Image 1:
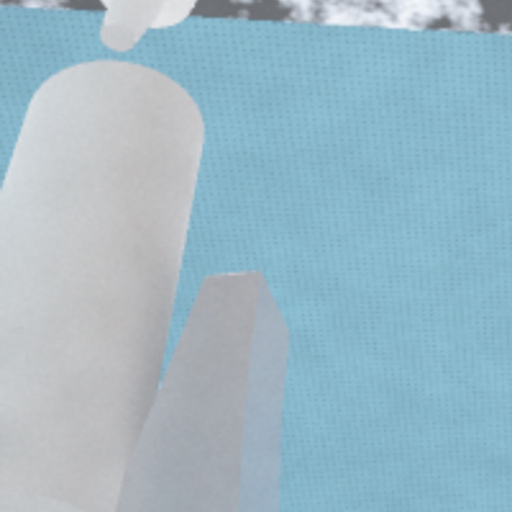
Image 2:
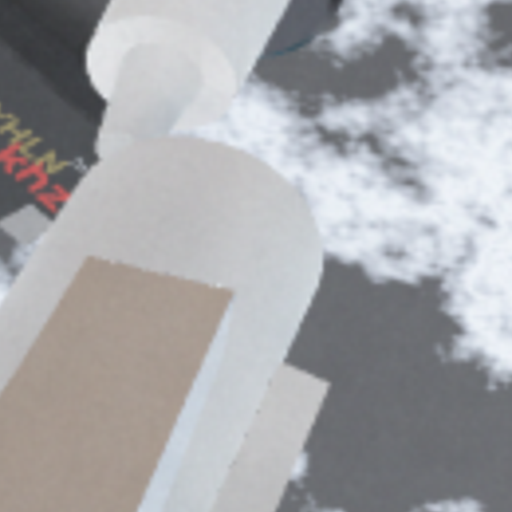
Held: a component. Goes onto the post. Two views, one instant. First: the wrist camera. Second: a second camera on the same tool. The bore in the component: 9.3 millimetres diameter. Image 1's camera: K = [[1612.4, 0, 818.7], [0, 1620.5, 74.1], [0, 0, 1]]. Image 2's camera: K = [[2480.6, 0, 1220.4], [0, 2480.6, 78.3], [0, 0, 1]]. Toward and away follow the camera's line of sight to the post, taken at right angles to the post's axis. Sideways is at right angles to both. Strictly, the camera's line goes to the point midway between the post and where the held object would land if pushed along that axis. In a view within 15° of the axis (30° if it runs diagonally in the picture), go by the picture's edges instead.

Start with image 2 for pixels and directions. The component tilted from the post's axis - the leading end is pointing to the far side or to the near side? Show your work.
If it were straight, the component would be seen about 46° from end-on
It's seen about 36° from end-on
Its rear end leans 46 - 36 = 10° to the near side, so its leading end points to the far side
Final answer: Far side
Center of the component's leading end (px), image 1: [117, 125]
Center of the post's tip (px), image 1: [117, 37]
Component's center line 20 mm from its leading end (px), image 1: [69, 312]
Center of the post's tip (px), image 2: [121, 151]
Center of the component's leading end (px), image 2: [198, 239]
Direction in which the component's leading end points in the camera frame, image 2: [-0.07, -0.47, 0.88]
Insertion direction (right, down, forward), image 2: [-0.02, -0.61, 0.79]
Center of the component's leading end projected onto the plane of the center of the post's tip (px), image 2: [222, 185]
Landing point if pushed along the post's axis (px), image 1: [134, 91]
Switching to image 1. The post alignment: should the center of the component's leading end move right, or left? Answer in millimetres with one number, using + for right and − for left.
-2.8
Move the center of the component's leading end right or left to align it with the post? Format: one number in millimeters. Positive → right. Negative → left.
-2.8
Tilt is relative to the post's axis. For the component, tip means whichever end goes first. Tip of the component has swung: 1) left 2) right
1
